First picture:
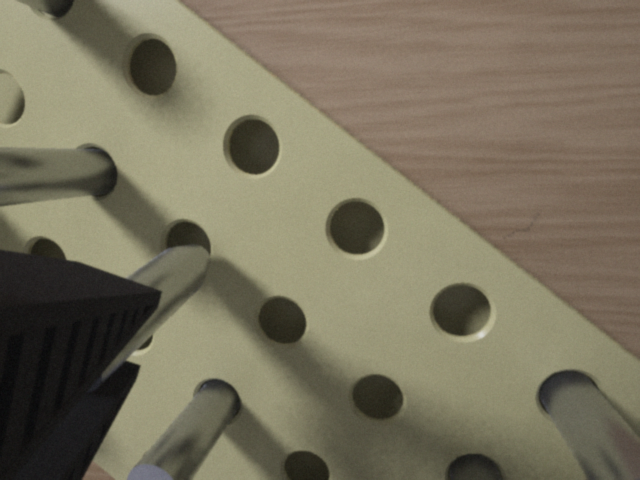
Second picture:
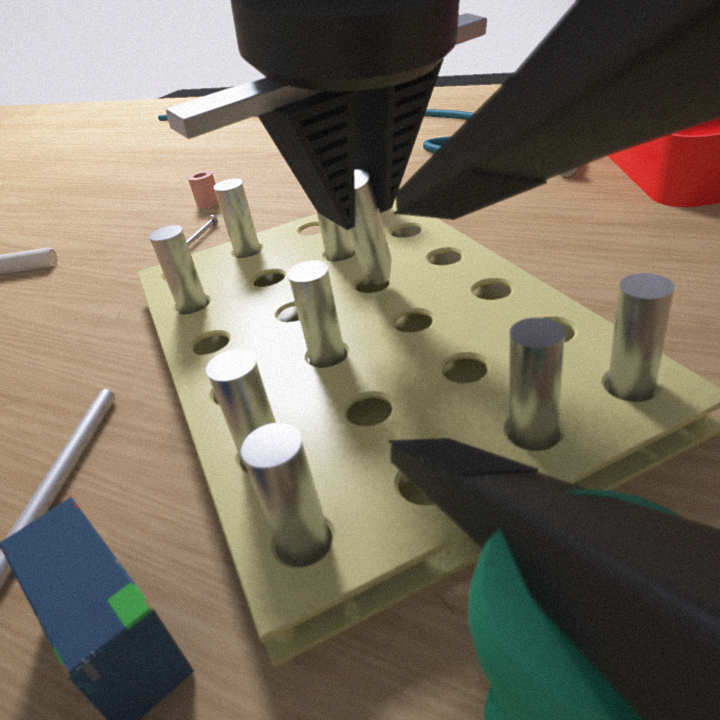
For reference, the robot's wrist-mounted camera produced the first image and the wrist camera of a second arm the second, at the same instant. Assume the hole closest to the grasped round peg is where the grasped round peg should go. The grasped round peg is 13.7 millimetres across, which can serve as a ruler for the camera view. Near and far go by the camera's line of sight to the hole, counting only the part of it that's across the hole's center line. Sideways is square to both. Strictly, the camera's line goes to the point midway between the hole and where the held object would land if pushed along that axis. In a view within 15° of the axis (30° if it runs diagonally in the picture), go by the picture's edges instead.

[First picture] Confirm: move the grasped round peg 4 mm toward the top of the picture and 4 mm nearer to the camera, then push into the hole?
Not yet. That move goes the wrong way. Swing the grasped round peg's back end 8.6° toward the top of the picture and 6.0° nearer to the camera, pivoting on its leading end. Move the grasped round peg 4 mm toward the top of the picture and 4 mm further from the camera. Then guide it straight in.
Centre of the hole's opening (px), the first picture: x=186, y=247
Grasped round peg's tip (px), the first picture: x=196, y=257
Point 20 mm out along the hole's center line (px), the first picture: x=144, y=264
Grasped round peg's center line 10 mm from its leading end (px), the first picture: x=177, y=273
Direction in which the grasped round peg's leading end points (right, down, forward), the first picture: [0.22, -0.37, 0.90]
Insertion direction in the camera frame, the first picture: [0.19, -0.20, 0.96]
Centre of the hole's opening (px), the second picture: x=372, y=282
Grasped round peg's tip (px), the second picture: x=380, y=277
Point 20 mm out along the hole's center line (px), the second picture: x=365, y=240
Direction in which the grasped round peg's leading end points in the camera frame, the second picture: [0.26, 0.68, 0.69]
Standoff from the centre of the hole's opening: 4 mm
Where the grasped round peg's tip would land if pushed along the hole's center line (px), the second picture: x=381, y=286
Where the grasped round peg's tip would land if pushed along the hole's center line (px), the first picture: x=203, y=254
